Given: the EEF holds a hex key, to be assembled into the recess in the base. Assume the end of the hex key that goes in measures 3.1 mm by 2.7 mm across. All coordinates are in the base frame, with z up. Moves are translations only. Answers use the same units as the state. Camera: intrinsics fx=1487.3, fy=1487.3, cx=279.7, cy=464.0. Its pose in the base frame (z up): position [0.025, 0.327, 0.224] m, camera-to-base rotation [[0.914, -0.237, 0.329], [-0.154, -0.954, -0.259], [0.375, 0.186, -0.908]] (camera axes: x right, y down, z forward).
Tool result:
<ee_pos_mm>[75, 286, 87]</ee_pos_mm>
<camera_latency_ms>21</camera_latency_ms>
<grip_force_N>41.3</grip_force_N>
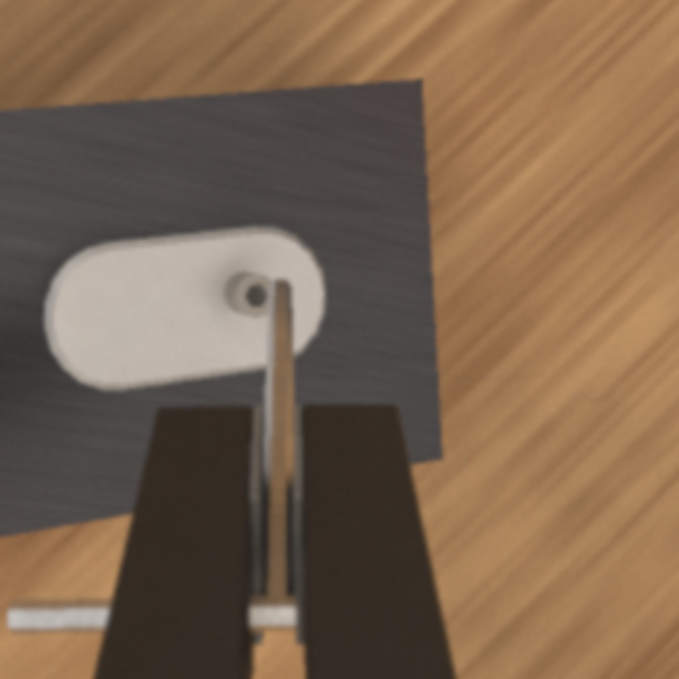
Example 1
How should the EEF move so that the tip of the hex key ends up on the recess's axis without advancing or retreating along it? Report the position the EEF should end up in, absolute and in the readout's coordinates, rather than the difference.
[75, 284, 87]

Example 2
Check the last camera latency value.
21 ms
